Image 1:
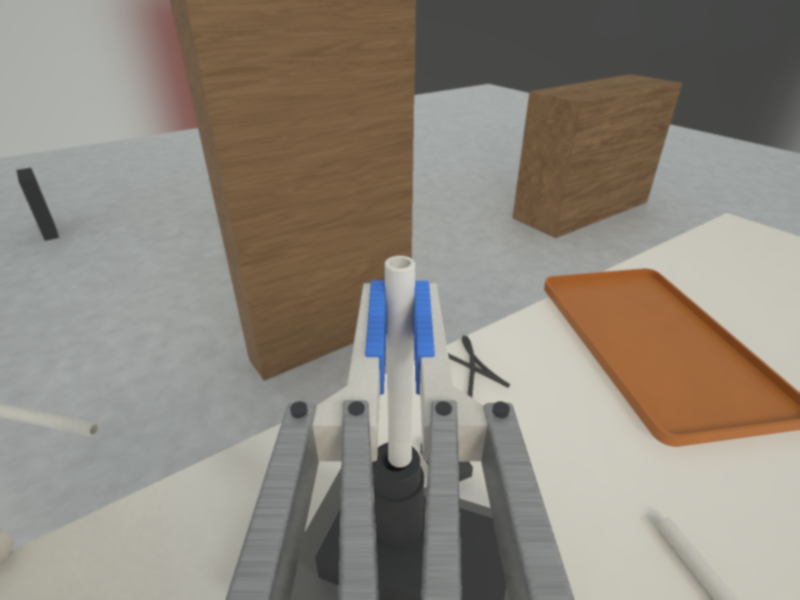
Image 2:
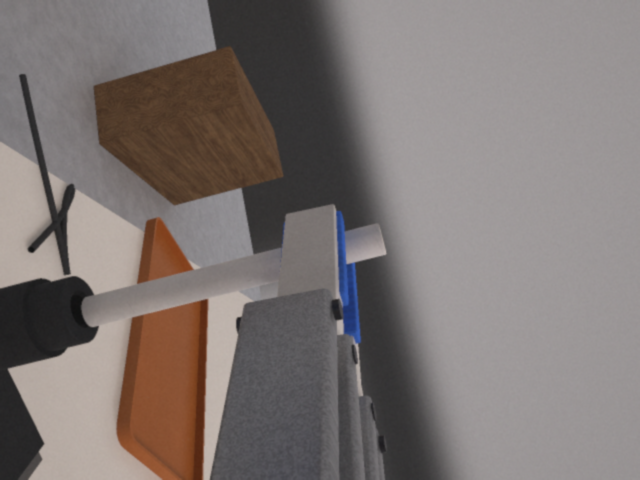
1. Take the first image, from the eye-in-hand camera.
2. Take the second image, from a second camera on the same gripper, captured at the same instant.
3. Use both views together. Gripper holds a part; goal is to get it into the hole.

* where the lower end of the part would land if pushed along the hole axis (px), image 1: [399, 460]
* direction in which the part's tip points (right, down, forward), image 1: [0.00, 0.83, 0.55]
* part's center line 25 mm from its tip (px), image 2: [161, 294]
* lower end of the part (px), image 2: [90, 311]
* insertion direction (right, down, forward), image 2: [-0.97, 0.24, 0.09]
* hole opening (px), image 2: [81, 308]
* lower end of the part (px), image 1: [399, 457]
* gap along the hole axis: 2 mm

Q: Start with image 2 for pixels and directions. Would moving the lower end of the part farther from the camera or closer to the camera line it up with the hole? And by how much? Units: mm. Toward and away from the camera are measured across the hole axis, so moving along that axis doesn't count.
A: 1 mm closer

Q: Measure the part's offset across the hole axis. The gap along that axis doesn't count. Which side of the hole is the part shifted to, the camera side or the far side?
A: The far side, 1 mm.
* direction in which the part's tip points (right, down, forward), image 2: [-0.97, 0.24, 0.09]

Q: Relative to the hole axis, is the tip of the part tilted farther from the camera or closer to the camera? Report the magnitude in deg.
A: 0.0°
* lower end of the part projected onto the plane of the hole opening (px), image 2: [84, 313]
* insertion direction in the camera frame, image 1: [0.00, 0.83, 0.55]
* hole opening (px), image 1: [395, 460]
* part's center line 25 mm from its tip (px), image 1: [399, 418]
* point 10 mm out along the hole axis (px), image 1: [395, 445]

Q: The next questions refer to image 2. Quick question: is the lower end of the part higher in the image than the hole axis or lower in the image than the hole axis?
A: lower

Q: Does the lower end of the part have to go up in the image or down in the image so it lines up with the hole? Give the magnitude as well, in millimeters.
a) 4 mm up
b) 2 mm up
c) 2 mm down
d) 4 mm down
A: b
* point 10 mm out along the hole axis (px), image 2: [110, 301]
